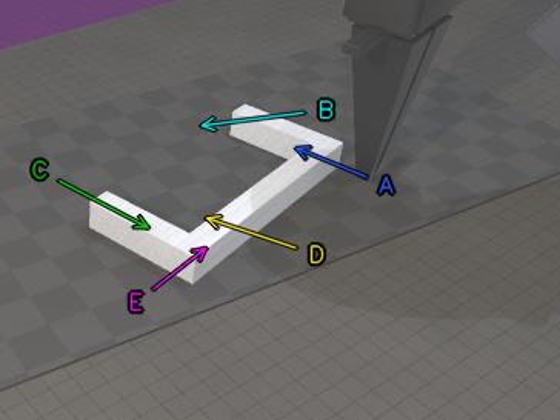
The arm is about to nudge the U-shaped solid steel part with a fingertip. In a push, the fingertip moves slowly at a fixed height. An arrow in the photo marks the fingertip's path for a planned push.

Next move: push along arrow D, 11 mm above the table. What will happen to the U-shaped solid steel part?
It slides, and turns clockwise by about 15° (seen from above).

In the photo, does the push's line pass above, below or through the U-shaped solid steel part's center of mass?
Below it

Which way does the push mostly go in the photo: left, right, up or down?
left

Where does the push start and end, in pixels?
From [295, 247] to [207, 218]
